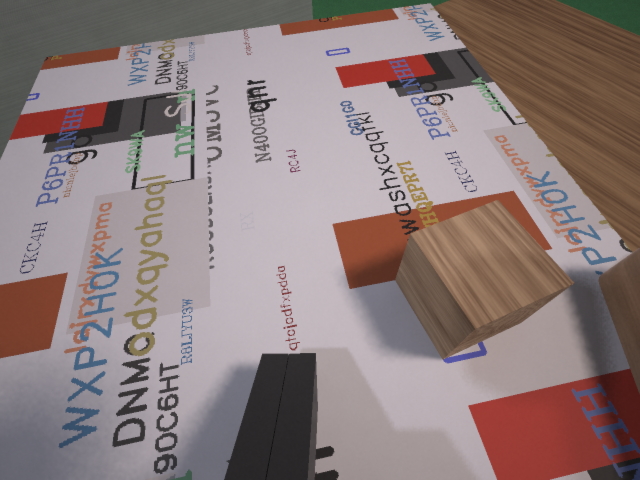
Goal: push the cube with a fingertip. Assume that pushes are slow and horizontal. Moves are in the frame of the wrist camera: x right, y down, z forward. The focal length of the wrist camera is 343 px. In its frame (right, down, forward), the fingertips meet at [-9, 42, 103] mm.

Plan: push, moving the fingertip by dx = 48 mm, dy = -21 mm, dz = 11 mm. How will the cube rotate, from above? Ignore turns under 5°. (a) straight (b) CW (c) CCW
a

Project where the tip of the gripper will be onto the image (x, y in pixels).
[437, 303]

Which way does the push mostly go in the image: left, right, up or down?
right

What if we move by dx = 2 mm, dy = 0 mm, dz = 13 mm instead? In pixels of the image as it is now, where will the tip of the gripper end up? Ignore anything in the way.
[299, 363]
